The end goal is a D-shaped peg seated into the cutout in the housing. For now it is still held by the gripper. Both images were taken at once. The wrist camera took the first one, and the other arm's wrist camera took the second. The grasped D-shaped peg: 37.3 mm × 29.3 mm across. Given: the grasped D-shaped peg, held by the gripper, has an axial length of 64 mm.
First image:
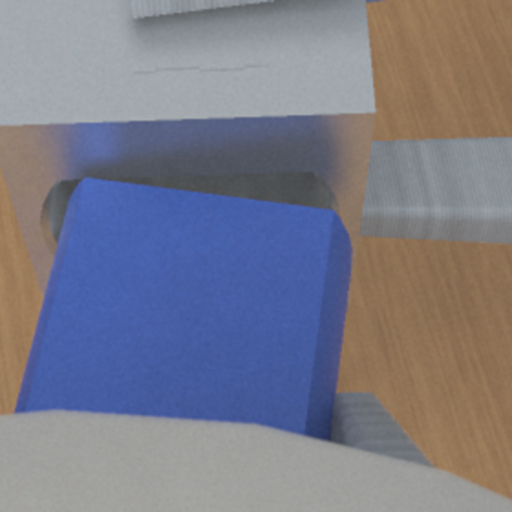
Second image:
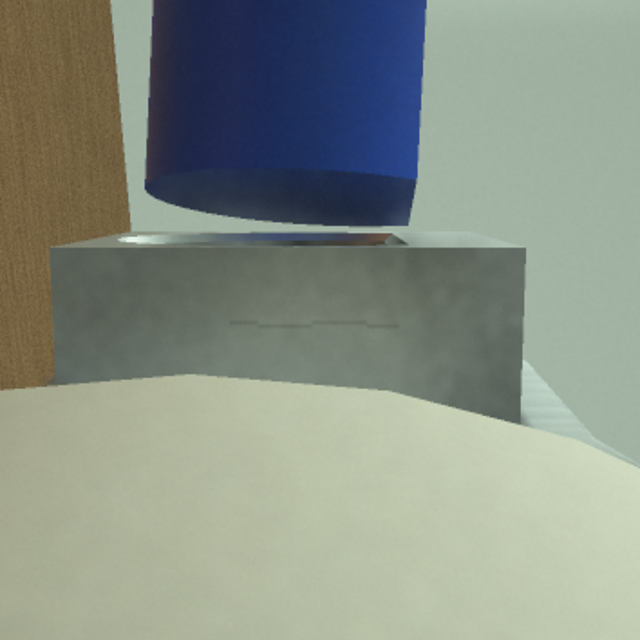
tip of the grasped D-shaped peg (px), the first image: (208, 246)
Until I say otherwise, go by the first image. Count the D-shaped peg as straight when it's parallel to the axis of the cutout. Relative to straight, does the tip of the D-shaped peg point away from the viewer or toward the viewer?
away
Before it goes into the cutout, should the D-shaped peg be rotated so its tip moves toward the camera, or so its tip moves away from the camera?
It should be rotated so its tip moves toward the camera.
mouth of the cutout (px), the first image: (191, 230)
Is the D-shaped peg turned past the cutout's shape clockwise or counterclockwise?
clockwise
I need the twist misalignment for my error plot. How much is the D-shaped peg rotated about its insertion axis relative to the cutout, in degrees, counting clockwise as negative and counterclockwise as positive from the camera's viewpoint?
-3°
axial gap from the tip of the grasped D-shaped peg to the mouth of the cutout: 4.1 mm
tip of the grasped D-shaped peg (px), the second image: (315, 201)
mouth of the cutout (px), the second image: (294, 238)
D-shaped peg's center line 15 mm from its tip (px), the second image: (322, 63)
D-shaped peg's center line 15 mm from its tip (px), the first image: (189, 344)
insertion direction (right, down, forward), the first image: [-0.02, -0.91, 0.41]
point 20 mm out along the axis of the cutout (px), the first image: (192, 364)
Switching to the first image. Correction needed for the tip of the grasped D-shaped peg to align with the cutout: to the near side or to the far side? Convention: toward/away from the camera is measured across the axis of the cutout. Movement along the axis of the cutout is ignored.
far side
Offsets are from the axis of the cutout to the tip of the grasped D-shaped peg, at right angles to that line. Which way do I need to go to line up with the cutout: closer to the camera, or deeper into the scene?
Deeper into the scene.
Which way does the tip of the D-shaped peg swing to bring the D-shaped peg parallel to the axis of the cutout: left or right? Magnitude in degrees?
10° left
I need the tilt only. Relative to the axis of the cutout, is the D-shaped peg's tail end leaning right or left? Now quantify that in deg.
10° left
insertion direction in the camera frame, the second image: [0.00, 0.98, 0.20]
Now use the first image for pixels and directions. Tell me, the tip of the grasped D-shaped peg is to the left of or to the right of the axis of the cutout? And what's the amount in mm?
2.2 mm right
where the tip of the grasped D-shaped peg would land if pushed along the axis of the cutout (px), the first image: (207, 219)
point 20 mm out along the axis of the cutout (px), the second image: (293, 53)
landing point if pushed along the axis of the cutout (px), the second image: (315, 239)
